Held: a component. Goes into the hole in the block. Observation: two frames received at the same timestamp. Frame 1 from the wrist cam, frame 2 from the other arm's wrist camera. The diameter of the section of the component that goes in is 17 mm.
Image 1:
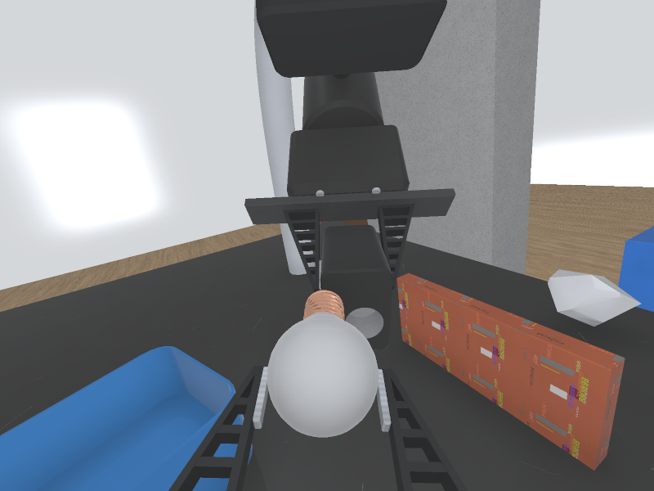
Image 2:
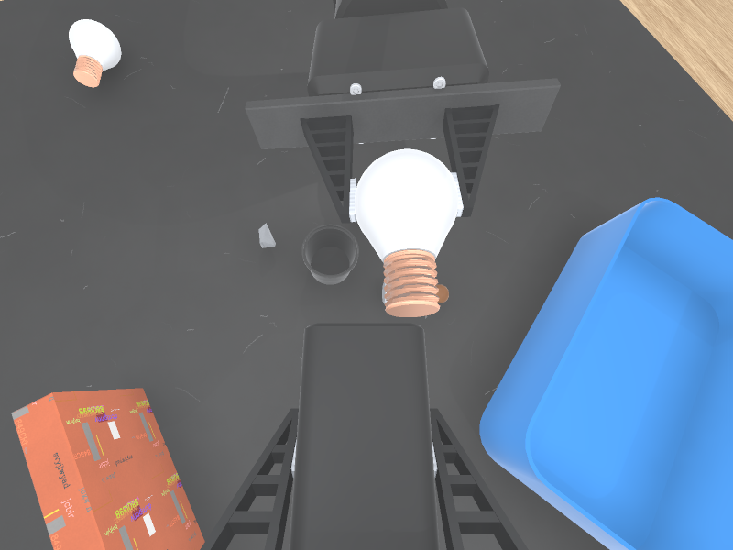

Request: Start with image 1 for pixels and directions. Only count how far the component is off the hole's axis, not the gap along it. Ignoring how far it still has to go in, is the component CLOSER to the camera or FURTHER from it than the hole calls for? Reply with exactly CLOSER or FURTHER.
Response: CLOSER
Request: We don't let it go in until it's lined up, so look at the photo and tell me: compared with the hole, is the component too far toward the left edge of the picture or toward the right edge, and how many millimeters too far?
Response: Toward the left edge, 17.7 mm
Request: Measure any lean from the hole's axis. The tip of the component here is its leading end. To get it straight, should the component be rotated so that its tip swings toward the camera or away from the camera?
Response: Toward the camera
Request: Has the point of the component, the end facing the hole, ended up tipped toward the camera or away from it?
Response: Away from it
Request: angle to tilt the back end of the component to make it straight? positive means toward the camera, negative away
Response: -1.6°
